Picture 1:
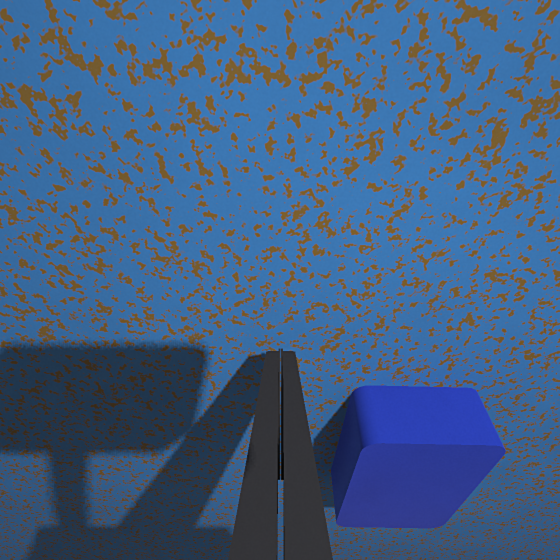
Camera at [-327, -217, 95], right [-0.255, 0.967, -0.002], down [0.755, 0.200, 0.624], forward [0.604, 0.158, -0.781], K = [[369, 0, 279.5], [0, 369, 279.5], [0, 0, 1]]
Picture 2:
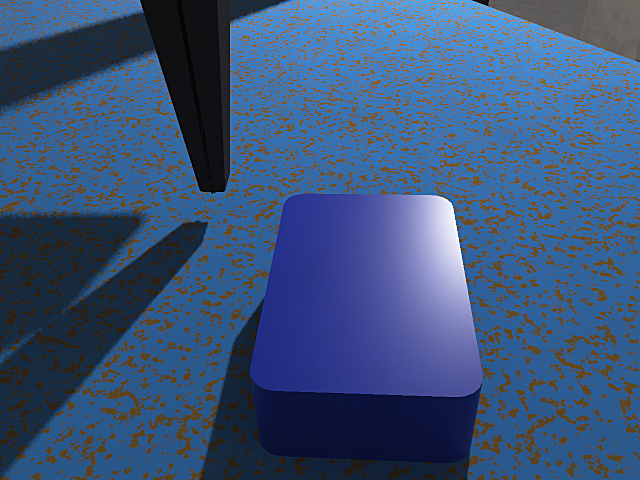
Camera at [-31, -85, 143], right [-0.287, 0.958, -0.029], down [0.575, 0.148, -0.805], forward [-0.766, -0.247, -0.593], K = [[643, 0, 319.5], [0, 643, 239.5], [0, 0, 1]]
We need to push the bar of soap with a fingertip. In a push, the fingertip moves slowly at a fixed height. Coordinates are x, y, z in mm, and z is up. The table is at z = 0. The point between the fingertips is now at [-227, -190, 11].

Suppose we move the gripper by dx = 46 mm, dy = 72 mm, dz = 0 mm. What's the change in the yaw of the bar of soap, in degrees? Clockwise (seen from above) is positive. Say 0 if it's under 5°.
24

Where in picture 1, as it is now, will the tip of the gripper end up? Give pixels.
[407, 448]

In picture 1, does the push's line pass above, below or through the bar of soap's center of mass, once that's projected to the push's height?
Above it
